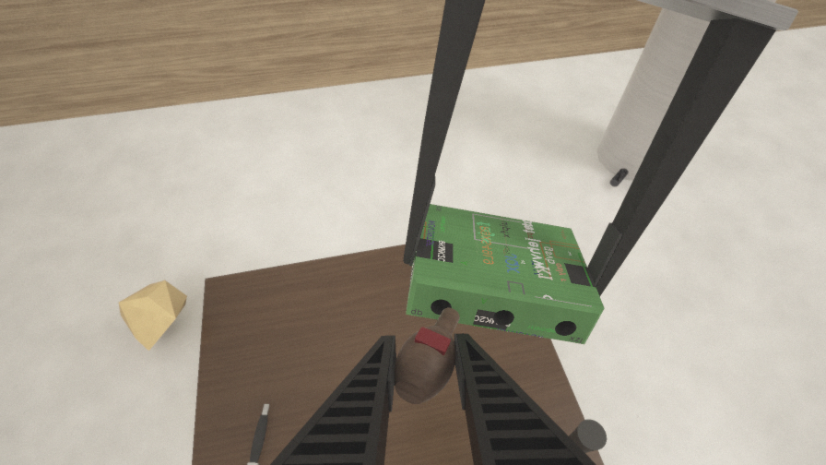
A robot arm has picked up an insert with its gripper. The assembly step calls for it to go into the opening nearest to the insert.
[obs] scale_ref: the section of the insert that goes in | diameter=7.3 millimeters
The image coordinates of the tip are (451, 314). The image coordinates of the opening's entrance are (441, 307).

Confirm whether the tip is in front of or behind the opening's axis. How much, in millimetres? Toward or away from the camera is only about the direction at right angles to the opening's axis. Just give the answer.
0.1 mm behind
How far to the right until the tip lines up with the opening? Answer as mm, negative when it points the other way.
-4.0
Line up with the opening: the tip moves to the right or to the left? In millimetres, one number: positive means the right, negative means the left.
-4.0
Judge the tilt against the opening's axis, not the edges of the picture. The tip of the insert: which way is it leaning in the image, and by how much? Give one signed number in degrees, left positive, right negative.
-20°
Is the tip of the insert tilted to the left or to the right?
The tip is tilted to the right.
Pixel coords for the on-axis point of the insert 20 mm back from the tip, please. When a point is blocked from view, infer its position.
(431, 351)
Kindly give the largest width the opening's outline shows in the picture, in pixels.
21
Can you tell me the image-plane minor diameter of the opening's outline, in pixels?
15
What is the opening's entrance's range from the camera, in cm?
17.2 cm
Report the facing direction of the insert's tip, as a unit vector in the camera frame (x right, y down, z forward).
[0.41, -0.50, 0.77]
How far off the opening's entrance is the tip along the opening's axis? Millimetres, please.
3.9 mm
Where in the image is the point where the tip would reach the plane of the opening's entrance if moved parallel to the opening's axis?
(451, 307)
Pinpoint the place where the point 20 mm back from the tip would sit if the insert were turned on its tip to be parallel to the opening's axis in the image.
(450, 355)
